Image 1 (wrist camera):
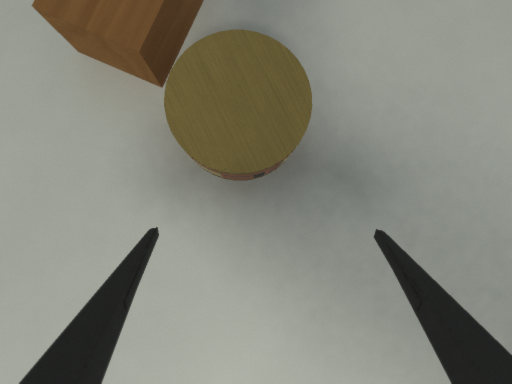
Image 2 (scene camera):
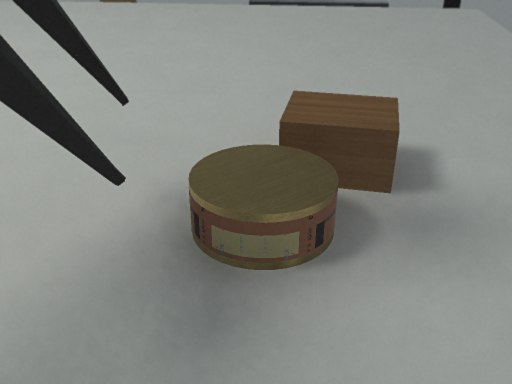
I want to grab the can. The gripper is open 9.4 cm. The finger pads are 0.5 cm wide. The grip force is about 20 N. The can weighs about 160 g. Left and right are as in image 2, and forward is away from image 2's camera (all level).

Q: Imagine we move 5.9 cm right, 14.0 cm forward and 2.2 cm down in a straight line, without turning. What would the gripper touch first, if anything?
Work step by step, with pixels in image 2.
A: Path of the gripper's tip: [124, 136] to [247, 88]
Height above the table: 7.1 cm to 4.8 cm
Nothing is in the way.
Answer: Nothing
